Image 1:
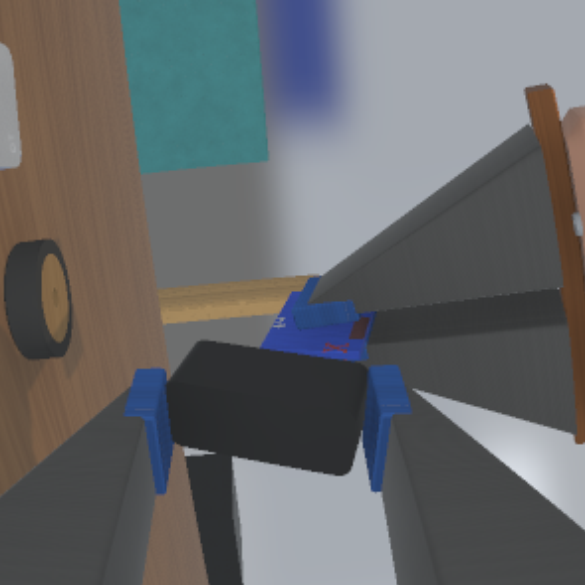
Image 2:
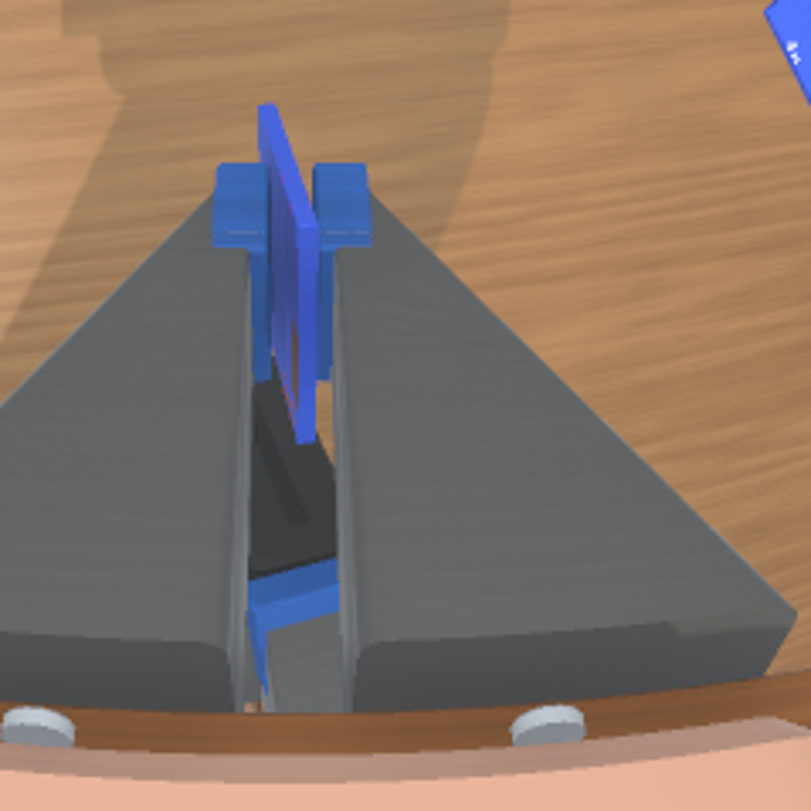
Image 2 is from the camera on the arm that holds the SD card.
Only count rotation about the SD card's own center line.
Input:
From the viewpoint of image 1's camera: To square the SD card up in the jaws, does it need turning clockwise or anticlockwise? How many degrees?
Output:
10.7 degrees anticlockwise

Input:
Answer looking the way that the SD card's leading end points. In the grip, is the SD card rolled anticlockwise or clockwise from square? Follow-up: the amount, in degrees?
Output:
10.7 degrees anticlockwise

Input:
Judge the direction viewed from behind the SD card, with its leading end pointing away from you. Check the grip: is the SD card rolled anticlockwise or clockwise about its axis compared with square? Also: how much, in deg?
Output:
10.7 degrees anticlockwise

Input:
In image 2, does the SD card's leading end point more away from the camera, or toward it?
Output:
away
